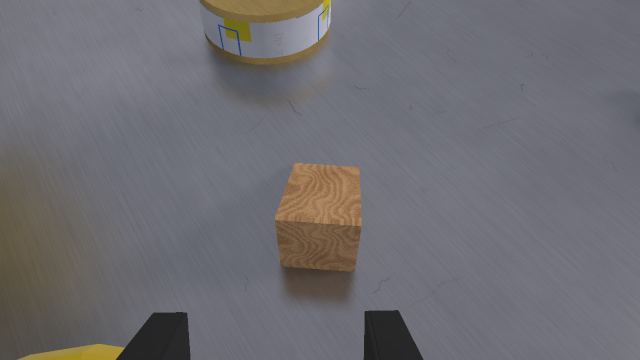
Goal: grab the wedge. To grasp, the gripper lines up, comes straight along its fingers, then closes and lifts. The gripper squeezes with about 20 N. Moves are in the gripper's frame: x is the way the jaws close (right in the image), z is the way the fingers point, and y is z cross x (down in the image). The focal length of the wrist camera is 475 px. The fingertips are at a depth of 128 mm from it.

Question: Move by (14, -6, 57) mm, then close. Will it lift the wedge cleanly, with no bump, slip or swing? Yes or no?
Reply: No

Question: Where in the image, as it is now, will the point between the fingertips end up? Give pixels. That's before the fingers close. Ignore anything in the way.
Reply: (322, 241)
